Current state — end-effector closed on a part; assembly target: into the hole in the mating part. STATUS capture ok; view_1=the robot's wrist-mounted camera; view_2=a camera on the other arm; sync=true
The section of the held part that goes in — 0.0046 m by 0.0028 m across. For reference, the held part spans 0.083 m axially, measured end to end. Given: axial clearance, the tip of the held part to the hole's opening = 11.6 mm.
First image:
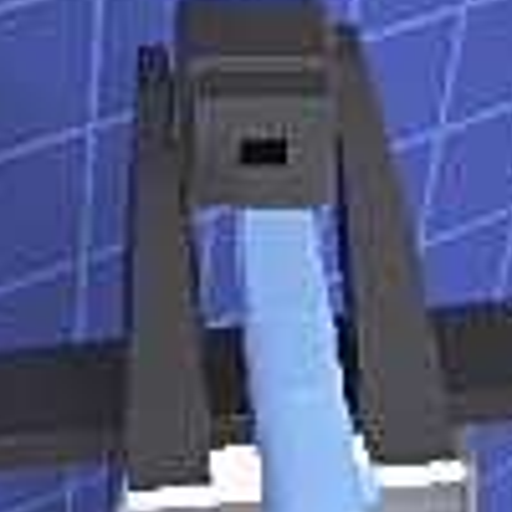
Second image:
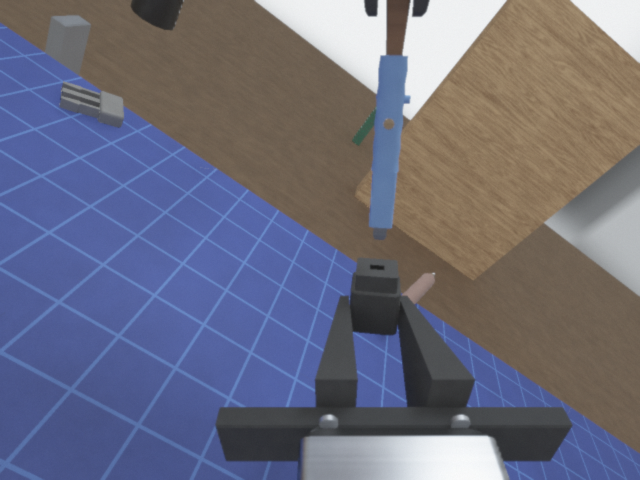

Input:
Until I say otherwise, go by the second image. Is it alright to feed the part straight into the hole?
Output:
Yes. It's lined up and straight, so guide it straight in.

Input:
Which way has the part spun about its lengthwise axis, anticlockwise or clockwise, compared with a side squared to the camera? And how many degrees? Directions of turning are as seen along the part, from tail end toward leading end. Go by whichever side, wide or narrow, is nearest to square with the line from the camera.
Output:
Unclear from this view: somewhere between 3.0° clockwise and 33.0° anticlockwise. A closer look or another angle would help.
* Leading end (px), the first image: [270, 208]
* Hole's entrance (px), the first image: [263, 153]
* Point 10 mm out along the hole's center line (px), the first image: [270, 198]
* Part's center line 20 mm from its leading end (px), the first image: [285, 315]
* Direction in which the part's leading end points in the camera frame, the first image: [-0.01, -0.57, 0.82]
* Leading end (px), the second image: [379, 238]
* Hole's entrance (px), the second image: [377, 267]
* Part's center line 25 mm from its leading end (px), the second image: [384, 168]
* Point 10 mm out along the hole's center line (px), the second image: [379, 242]
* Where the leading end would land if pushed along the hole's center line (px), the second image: [376, 267]
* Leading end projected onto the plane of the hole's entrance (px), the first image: [262, 155]

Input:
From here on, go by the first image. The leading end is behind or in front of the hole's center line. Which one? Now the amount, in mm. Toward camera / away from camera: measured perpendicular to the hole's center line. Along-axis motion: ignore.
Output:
Behind, 0.2 mm

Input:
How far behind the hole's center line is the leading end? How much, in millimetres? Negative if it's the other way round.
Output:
0.2
